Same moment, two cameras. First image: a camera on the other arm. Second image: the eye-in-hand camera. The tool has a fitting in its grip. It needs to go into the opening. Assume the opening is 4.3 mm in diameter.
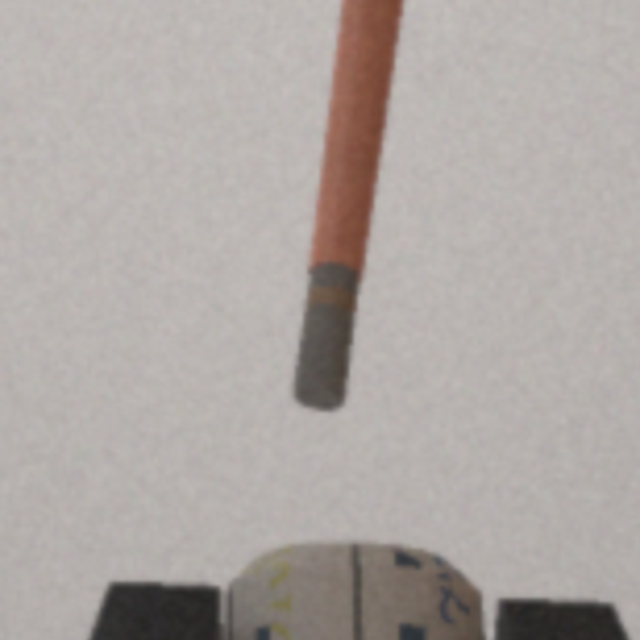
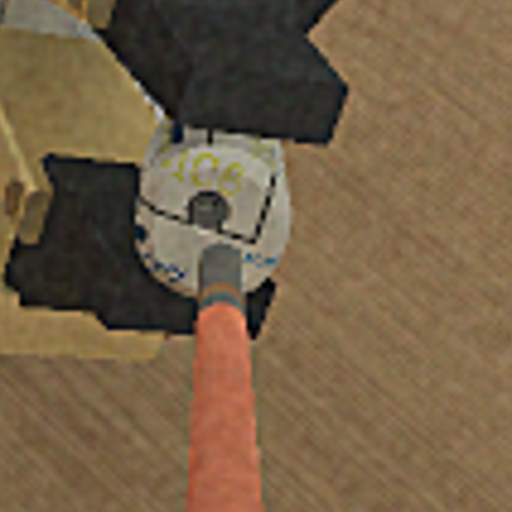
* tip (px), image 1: (318, 399)
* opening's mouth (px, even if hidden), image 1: (324, 563)
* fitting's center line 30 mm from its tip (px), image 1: (362, 75)
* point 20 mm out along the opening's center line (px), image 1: (320, 282)
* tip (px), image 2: (220, 259)
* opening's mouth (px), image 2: (208, 211)
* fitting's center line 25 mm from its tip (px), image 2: (223, 441)
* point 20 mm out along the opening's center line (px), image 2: (209, 301)
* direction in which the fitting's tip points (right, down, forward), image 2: [0.09, -0.35, 0.93]
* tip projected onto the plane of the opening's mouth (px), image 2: (218, 211)
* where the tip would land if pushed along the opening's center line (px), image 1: (320, 568)
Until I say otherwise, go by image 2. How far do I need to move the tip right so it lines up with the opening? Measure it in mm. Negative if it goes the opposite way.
-1.0
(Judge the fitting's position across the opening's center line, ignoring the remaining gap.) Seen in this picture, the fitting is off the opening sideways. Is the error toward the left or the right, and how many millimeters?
Toward the right, 1.0 mm
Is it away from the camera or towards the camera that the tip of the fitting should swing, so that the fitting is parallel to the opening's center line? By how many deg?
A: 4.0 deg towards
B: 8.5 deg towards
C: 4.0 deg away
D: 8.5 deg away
D
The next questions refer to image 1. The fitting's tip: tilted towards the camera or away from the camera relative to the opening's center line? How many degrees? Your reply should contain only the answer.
towards, 2.6 deg
